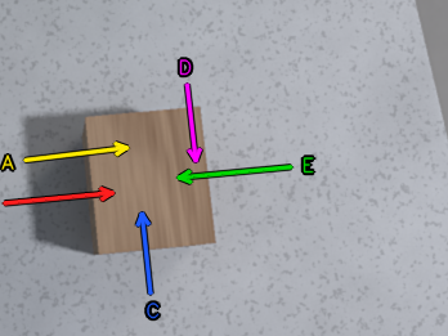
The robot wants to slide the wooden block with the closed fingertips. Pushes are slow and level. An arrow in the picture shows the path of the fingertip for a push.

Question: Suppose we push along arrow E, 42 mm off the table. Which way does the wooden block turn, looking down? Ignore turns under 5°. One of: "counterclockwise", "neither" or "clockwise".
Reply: neither
